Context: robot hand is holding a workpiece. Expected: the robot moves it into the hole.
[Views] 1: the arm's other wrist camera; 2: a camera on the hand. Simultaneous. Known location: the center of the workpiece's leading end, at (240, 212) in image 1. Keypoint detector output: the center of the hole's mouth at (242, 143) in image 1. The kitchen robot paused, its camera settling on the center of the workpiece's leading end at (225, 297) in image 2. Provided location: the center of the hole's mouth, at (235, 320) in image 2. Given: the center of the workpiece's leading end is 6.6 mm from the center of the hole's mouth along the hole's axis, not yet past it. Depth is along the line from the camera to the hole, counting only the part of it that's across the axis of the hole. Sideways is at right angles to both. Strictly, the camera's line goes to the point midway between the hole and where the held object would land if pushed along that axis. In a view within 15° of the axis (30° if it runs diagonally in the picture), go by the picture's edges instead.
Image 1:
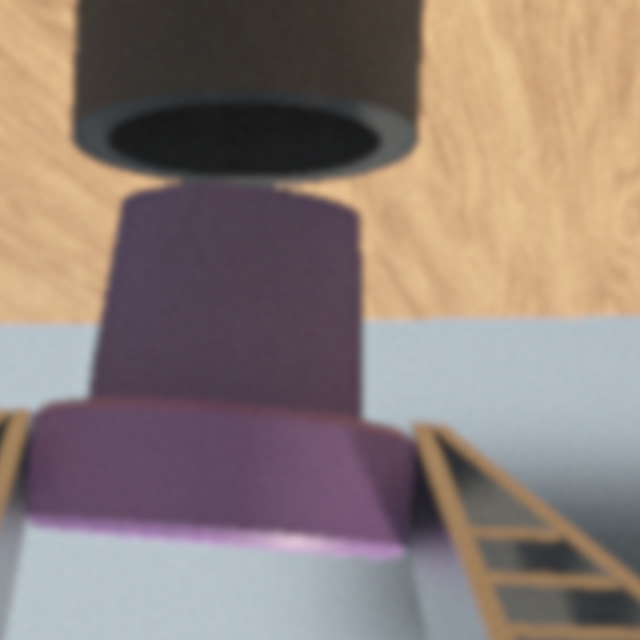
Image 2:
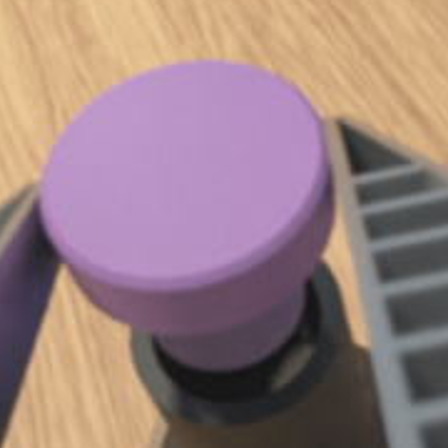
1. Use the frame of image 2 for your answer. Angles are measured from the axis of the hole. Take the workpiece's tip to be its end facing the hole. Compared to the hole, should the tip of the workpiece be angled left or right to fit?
Right.
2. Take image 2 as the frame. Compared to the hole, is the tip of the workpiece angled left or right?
Left.
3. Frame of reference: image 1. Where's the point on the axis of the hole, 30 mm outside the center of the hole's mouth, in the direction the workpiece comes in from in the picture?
(230, 456)
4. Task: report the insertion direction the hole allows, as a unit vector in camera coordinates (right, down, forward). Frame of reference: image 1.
[0.04, -1.00, 0.01]
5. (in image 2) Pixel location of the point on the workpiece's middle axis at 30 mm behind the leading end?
(184, 167)
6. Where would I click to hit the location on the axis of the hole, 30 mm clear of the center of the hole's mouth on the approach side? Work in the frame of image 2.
(187, 204)
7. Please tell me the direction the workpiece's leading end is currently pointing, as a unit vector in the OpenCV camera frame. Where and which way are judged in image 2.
[0.15, 0.69, 0.70]
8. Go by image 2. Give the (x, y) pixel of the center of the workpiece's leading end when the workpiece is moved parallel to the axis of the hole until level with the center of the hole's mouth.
(235, 320)
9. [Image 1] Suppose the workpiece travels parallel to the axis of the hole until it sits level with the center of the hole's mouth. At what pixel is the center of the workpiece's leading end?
(243, 143)
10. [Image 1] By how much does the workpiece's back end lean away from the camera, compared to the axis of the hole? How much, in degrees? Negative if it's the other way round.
+1
